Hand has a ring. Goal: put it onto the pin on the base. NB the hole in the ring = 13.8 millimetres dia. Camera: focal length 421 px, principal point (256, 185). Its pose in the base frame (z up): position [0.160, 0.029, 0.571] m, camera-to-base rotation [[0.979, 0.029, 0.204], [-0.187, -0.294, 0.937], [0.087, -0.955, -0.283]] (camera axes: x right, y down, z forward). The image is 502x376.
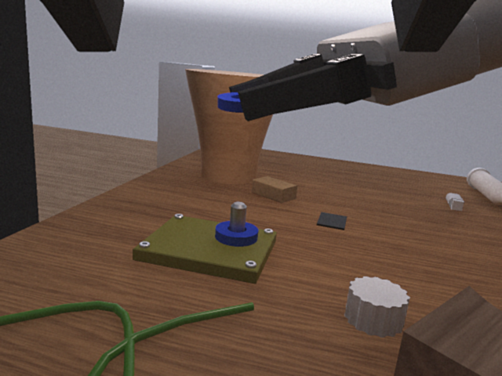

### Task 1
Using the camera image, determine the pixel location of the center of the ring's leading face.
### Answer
(241, 107)
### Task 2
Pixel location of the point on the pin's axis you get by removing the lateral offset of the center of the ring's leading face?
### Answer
(246, 108)
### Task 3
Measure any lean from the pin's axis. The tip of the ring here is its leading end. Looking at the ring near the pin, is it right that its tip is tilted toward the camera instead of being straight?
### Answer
No
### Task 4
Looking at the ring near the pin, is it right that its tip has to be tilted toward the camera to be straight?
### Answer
Yes
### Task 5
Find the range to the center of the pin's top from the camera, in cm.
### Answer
29.6 cm
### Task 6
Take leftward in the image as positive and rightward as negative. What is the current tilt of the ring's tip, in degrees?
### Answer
-3°
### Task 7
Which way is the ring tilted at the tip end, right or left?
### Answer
Right
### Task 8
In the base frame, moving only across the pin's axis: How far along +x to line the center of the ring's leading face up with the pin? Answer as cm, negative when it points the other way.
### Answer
+0.4
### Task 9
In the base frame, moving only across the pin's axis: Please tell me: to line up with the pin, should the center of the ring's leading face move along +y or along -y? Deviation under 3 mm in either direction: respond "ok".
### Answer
ok
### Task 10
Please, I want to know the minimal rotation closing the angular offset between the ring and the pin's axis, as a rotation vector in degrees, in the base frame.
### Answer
[-6, 4, 0]
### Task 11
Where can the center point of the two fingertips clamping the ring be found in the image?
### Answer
(237, 102)
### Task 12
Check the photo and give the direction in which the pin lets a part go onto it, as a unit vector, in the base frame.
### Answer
[0.00, 0.00, -1.00]
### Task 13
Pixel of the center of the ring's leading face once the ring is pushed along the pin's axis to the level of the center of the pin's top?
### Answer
(233, 203)
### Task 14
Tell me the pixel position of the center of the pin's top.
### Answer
(239, 203)
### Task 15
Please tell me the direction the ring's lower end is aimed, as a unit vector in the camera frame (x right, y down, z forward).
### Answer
[-0.04, 0.92, 0.39]
